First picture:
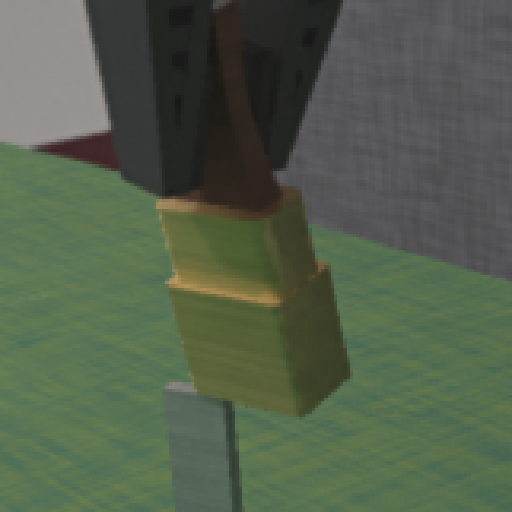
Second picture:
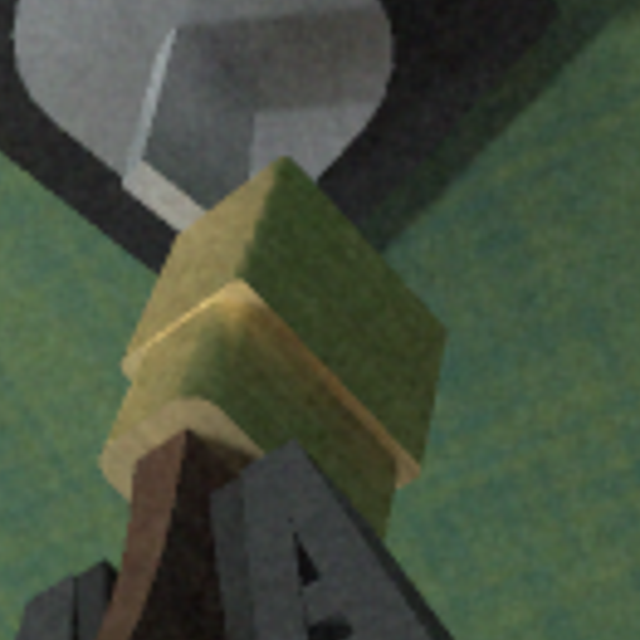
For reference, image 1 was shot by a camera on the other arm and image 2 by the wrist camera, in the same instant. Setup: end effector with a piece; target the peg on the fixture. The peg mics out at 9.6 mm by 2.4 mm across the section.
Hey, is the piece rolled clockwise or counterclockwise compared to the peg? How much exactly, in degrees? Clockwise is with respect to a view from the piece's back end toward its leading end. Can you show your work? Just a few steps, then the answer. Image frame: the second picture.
Across its leading end, its midline runs from (227, 195) to (391, 371)
Matched to the peg, that would run from (215, 205) to (404, 361)
So it's rolled about 8° clockwise
Final answer: Clockwise, 8 degrees

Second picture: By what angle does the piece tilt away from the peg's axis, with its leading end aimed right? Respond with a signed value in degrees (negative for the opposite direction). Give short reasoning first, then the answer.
Leading end at (311, 285)
30 mm back along its center line: (229, 549)
If it were straight, that would be at (313, 491)
The difference has a component of 77.3 px left
At about 17.22 px/mm, that's 77.3 / 17.22 = 4.5 mm
Its back end leans asin(4.5 / 30) = 9° that way, so its leading end points right
Final answer: 9

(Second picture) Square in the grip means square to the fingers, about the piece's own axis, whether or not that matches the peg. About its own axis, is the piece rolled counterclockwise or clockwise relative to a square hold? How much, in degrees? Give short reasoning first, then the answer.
Across its leading end, its midline runs from (227, 195) to (391, 371)
Square in the fingers, that would run from (238, 187) to (380, 377)
So it's rolled about 6° counterclockwise
Final answer: Counterclockwise, 6 degrees

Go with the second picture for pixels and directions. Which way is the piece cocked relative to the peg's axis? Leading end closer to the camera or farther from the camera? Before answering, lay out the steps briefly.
Leading end at (311, 285)
30 mm back along its center line: (229, 549)
If it were straight, that would be at (313, 491)
The difference has a component of 70.7 px farther from the camera
At about 14.66 px/mm, that's 70.7 / 14.66 = 4.8 mm
Its back end leans asin(4.8 / 30) = 9° that way, so its leading end points closer to the camera
Final answer: Closer

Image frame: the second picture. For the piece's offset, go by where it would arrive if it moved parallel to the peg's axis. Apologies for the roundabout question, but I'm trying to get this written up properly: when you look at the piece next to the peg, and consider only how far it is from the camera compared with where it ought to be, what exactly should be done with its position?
Move it closer to the camera

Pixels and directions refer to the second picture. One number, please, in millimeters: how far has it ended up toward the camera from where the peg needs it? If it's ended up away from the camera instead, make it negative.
-4.4 mm

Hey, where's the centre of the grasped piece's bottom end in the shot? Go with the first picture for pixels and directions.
(272, 384)

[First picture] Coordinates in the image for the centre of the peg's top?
(197, 389)

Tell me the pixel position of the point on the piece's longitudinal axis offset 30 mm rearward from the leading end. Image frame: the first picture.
(222, 177)

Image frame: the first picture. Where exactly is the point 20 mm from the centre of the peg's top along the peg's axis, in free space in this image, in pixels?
(184, 244)

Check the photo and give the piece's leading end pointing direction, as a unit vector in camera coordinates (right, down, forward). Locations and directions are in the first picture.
[0.18, 0.76, 0.63]

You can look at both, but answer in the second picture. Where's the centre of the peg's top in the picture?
(182, 213)

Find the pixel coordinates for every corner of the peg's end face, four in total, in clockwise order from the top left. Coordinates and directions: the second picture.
(142, 159), (244, 242), (222, 266), (120, 185)

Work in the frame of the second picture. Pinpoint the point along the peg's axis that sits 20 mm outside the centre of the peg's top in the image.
(162, 328)

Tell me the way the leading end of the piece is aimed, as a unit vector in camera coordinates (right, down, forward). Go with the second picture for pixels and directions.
[0.28, -0.66, 0.69]

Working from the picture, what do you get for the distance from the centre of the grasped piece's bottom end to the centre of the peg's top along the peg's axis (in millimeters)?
1.3 mm

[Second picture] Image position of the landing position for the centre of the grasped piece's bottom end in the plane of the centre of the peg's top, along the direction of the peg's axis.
(311, 278)

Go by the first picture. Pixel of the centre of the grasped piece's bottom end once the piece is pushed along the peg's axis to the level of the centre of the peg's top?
(273, 394)
